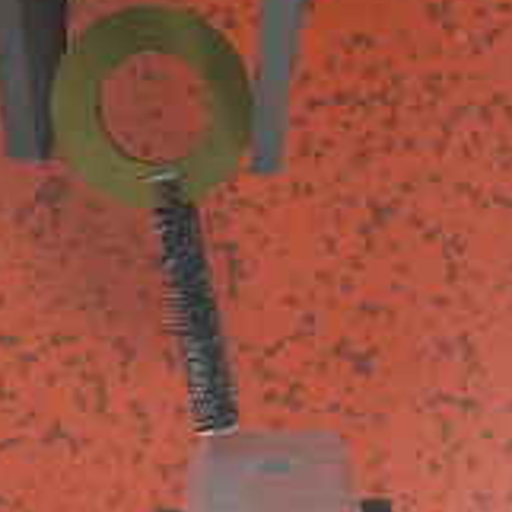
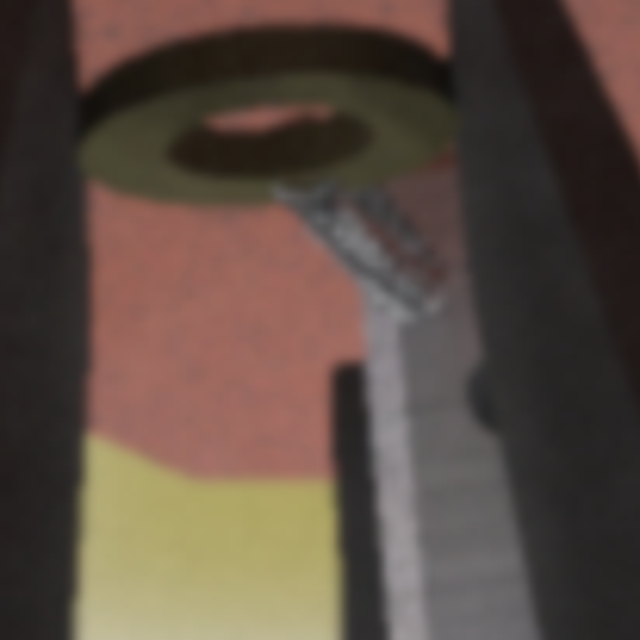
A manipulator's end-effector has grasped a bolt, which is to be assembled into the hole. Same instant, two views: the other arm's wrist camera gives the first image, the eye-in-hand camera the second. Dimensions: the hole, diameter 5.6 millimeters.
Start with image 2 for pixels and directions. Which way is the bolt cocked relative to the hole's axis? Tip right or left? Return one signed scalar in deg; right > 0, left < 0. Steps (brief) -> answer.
Tip at [409, 282]
30 mm back along its center line: [284, 135]
If it were straight, that would be at [362, 117]
The difference has a component of 80.2 px left
At about 18.95 px/mm, that's 80.2 / 18.95 = 4.2 mm
Its back end leans asin(4.2 / 30) = 8° that way, so its tip points right
So: 8

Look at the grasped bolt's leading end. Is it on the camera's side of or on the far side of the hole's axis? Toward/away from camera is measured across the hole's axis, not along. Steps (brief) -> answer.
Image 2: tip at [409, 282], hole at [510, 391]
Image 1: tip at [218, 428], hole at [274, 465]
Let g be the gap along the axis, d the offset away from image 2's camera, and s the offset to the right in image 2
s ≈ -4.5 mm
In image 2 it looks 7.7 mm out along the axis: 0.25 g + 0.97 d + 0.05 s = 7.7
In image 1 it looks 4.1 mm out along the axis: 0.97 g + 0.25 d + 0.04 s = 4.1
Solving: g = 2.5 mm, d = 7.5 mm
So: Far side

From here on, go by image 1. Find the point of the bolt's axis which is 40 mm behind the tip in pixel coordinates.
[139, 37]

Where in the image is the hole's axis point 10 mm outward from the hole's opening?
[269, 365]

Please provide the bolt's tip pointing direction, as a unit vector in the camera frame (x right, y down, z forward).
[0.18, 0.97, 0.17]

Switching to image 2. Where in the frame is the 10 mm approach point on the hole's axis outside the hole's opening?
[501, 347]

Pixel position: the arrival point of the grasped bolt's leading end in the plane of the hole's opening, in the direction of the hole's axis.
[412, 293]

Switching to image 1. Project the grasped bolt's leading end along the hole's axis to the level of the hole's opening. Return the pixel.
[220, 451]

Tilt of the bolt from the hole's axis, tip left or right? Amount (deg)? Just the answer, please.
Right, 8°

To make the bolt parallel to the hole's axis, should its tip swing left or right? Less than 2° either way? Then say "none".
Left
